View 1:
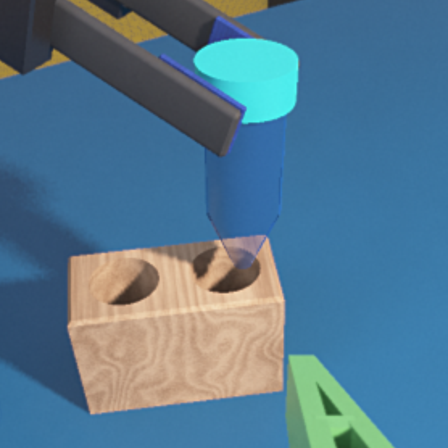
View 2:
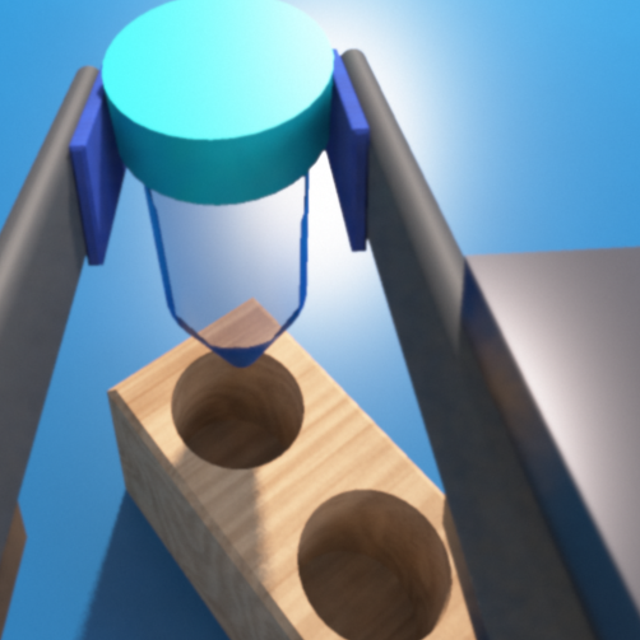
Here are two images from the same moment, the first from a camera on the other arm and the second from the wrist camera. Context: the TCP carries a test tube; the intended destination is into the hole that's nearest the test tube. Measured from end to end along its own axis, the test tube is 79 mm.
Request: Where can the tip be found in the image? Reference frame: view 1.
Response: (242,264)
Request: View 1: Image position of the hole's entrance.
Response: (224,269)
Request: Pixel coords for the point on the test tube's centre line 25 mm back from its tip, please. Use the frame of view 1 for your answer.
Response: (243,208)
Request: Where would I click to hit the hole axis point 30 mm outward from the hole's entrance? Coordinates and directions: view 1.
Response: (221,206)
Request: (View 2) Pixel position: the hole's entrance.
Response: (237,404)
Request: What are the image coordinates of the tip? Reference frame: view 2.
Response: (241,353)
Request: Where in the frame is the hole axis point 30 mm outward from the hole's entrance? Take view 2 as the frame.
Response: (241,326)
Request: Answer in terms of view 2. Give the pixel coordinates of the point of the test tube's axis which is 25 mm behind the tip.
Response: (235,284)
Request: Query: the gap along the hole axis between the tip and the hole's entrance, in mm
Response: 6.5
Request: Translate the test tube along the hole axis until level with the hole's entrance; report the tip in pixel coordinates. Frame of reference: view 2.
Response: (240,369)
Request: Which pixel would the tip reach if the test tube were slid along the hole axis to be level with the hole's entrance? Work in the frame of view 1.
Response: (242,276)
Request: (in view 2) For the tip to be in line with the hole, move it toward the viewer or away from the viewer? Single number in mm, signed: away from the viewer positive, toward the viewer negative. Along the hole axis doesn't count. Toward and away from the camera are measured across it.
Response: -8.5
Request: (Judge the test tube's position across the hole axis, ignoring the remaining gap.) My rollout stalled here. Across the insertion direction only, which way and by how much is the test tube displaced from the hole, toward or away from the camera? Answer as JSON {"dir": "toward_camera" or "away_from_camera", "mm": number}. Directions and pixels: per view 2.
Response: {"dir": "away_from_camera", "mm": 8.5}
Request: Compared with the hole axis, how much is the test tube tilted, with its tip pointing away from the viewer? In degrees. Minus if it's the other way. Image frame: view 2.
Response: 0
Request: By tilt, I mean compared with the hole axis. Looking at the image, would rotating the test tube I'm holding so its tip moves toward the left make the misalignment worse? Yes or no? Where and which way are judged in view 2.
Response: No
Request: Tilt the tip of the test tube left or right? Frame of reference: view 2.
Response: Left
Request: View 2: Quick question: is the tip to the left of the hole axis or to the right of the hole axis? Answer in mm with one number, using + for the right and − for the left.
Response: 0.3
